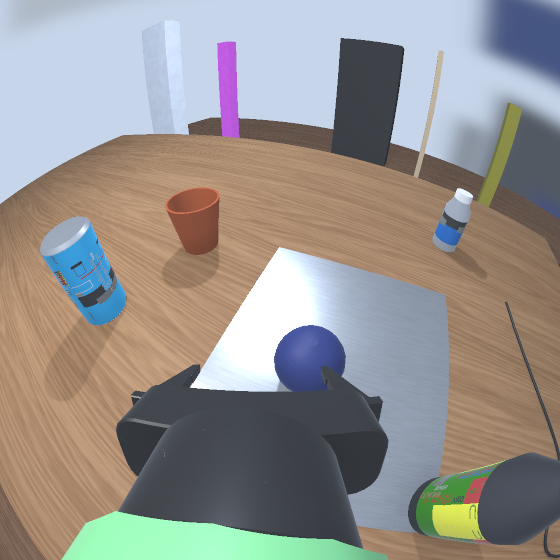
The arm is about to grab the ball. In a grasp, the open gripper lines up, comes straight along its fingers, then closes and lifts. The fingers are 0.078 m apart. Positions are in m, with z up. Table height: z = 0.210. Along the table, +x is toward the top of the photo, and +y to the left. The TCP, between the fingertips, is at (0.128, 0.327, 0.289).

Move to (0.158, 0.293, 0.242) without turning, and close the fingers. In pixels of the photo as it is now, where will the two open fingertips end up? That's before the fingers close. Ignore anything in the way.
(258, 361) and (348, 360)

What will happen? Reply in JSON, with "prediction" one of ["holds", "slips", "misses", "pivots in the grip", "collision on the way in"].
{"prediction": "holds"}

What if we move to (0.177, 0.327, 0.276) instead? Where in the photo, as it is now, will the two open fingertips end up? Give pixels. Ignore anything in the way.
(214, 319) and (312, 320)

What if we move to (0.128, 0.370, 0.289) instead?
(143, 361) and (253, 369)
